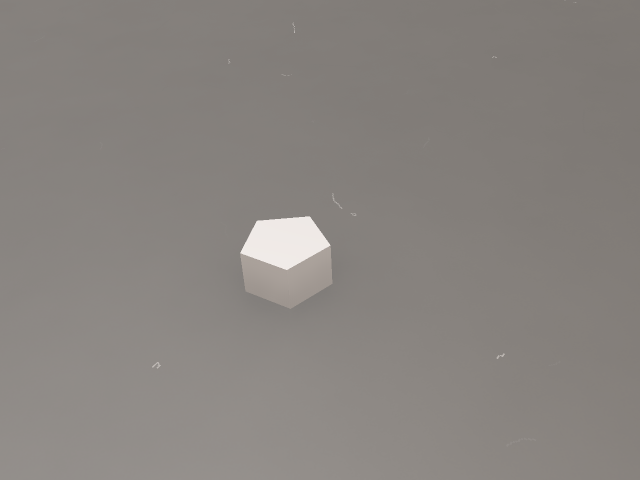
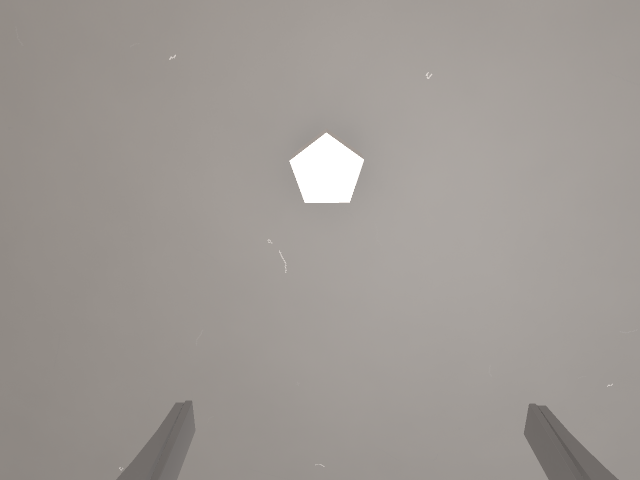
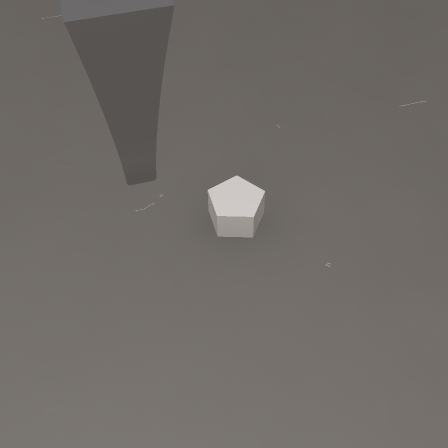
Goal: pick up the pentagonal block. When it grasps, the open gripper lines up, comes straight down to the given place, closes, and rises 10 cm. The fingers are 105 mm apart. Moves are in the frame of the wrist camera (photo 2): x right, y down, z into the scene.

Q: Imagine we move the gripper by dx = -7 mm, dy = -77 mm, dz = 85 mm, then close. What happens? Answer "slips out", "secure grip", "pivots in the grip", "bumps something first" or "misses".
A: secure grip
